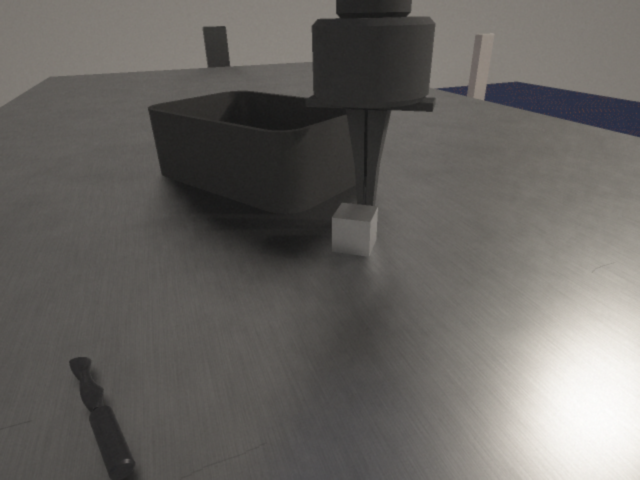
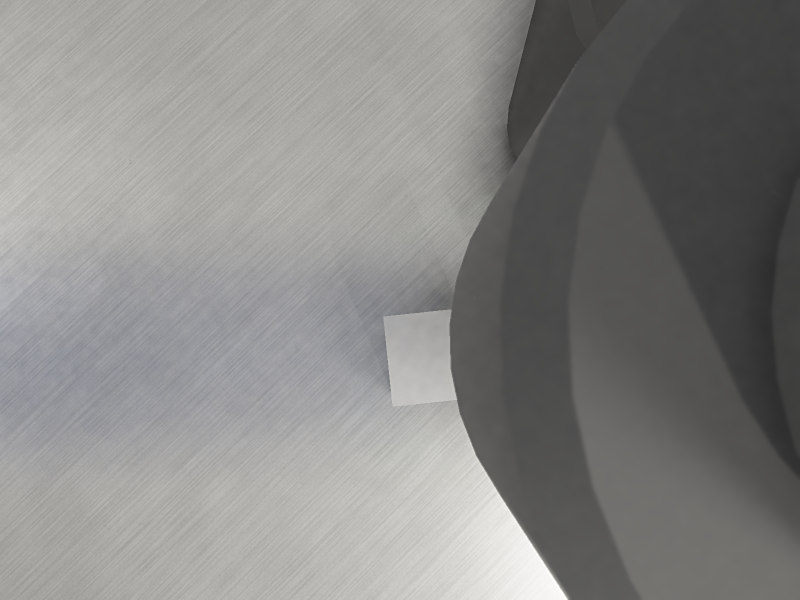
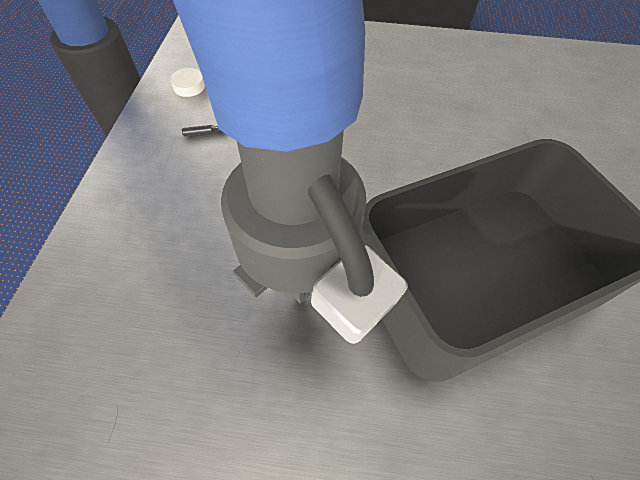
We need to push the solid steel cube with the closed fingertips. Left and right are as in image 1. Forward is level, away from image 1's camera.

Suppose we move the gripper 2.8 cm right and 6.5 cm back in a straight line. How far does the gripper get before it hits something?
About 2.5 cm
